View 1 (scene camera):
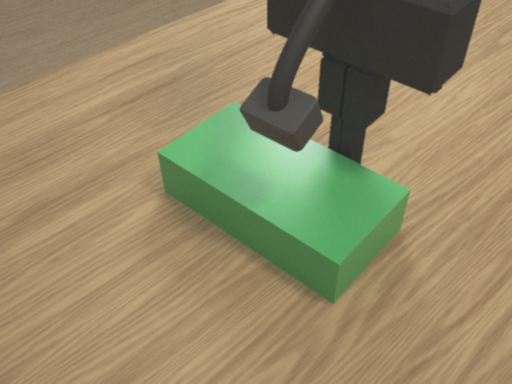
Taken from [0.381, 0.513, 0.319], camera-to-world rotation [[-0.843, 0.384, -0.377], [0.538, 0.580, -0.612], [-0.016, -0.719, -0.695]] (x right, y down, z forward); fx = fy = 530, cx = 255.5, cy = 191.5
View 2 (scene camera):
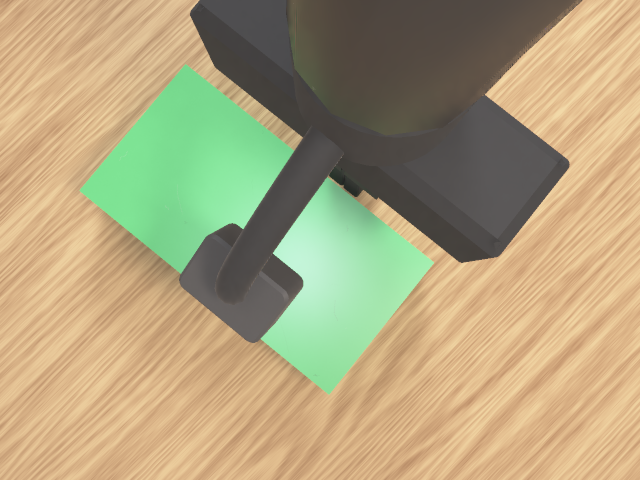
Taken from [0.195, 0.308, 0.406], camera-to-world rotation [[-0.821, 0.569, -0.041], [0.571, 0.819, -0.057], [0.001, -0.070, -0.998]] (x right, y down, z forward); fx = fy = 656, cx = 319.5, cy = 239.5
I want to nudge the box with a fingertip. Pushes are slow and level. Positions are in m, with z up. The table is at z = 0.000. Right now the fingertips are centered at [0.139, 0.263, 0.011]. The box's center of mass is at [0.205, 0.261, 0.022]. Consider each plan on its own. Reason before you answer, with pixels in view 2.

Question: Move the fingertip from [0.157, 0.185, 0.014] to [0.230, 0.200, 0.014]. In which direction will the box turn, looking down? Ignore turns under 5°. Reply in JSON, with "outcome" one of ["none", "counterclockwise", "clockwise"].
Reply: Center of mass: [259, 229]
Path: [256, 84] to [169, 172]
Looking along the push, its line passes 0.065 m right of the center of mass.
Pushing on the right turns it counterclockwise.
Answer: {"outcome": "counterclockwise"}

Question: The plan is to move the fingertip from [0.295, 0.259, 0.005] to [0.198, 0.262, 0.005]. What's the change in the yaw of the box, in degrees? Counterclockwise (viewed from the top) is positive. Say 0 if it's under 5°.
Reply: Center of mass: [259, 229]
Path: [139, 314] to [272, 227]
Looking along the push, its line passes 0.001 m right of the center of mass.
That leaves almost no lever to turn it.
Answer: 0

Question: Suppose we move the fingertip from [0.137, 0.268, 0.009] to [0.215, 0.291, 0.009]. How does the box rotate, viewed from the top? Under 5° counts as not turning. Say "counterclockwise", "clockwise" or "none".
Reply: Center of mass: [259, 229]
Path: [360, 177] to [276, 281]
Looking along the push, its line passes 0.026 m left of the center of mass.
Pushing on the left turns it clockwise.
Answer: clockwise

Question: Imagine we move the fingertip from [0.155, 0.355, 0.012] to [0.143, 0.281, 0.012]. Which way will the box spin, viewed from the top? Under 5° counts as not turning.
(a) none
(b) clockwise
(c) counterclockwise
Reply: Center of mass: [259, 229]
Path: [418, 313] to [364, 200]
Looking along the push, its line passes 0.064 m right of the center of mass.
Pushing on the right turns it counterclockwise.
Answer: c
